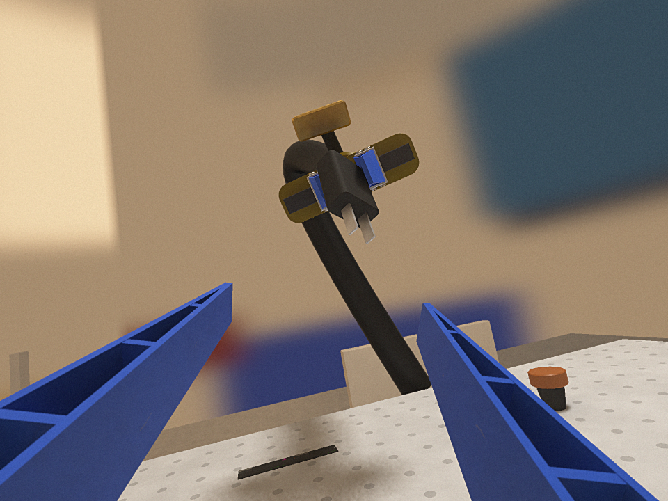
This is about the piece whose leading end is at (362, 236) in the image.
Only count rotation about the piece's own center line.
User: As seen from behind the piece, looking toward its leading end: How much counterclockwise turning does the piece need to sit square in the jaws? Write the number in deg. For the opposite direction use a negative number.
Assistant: 28
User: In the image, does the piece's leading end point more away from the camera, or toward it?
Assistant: Toward
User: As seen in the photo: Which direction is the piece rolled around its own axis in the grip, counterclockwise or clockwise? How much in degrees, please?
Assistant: 28° counterclockwise
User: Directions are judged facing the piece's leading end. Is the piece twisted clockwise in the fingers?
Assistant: No
